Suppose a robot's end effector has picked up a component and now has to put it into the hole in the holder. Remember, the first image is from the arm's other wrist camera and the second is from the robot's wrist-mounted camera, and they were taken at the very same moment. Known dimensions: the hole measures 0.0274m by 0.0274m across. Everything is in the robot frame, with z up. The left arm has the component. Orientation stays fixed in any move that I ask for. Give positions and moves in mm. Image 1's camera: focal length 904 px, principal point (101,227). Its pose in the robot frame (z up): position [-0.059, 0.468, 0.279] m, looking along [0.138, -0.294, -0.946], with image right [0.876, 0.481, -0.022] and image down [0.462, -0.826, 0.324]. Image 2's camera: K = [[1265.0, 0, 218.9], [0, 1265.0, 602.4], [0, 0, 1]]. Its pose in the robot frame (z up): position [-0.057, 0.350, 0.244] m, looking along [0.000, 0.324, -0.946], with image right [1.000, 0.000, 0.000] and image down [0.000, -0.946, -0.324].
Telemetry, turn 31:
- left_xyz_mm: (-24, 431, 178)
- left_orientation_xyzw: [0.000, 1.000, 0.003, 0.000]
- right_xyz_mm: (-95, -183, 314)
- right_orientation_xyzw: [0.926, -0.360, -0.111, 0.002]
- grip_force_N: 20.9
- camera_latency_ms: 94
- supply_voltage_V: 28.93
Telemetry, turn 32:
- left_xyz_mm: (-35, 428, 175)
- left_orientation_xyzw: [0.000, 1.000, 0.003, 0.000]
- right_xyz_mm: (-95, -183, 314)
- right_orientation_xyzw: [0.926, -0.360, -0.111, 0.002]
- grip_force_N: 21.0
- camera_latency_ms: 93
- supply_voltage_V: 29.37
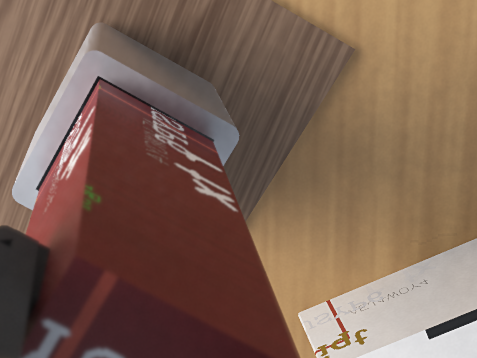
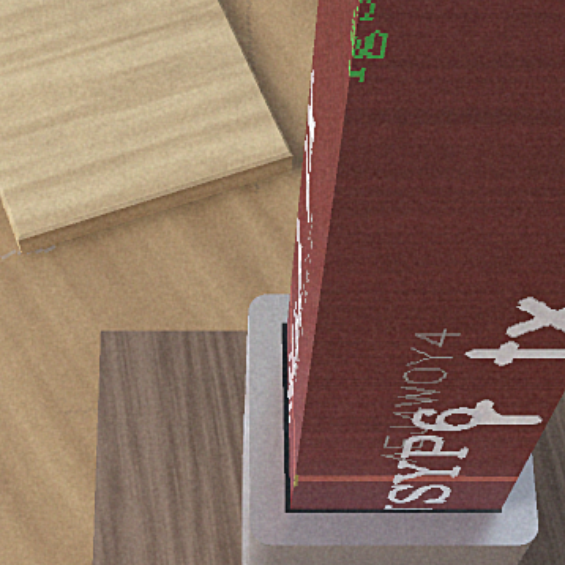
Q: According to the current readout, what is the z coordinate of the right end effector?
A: 314 mm
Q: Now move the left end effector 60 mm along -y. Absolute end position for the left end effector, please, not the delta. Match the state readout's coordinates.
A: (-35, 368, 175)
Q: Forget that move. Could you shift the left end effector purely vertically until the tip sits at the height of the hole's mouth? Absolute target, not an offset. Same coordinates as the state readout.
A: (-35, 428, 175)
